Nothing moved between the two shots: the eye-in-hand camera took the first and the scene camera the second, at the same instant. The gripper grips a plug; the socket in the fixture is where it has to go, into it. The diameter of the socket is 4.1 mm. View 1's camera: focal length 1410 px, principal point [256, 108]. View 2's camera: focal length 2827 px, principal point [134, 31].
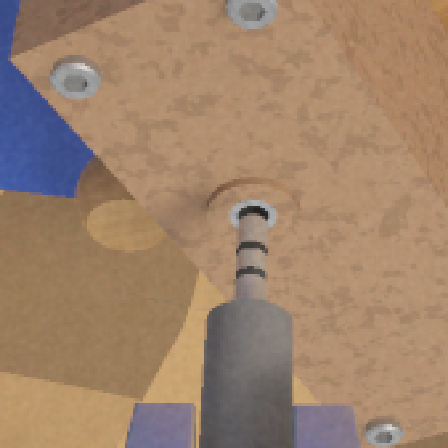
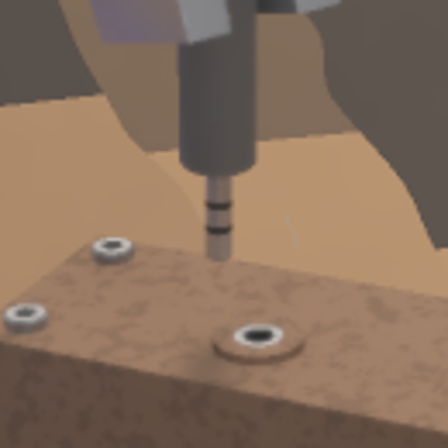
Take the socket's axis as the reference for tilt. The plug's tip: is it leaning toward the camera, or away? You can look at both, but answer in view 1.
toward

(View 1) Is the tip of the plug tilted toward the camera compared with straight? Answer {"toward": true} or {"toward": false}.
{"toward": true}

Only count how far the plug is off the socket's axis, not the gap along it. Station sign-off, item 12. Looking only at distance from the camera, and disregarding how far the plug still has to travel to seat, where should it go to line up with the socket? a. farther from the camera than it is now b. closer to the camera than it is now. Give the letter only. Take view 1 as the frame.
a

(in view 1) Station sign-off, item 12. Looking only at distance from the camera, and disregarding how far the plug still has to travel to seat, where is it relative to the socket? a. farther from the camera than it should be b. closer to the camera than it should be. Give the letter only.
b

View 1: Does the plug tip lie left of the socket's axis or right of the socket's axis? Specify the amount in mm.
0 mm

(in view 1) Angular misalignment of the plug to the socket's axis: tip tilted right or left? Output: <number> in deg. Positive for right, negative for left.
1
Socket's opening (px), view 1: [253, 215]
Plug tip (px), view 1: [252, 220]
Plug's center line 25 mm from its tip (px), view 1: [246, 411]
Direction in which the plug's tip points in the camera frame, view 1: [0.02, -0.76, 0.65]
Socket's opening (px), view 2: [258, 335]
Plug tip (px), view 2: [219, 257]
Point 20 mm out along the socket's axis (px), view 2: [252, 188]
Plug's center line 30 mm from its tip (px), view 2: [217, 43]
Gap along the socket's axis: 8 mm
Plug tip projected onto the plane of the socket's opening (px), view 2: [221, 313]
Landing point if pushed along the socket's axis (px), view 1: [253, 171]

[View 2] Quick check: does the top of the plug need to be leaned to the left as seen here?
Yes.

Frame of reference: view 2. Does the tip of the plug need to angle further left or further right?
Further right
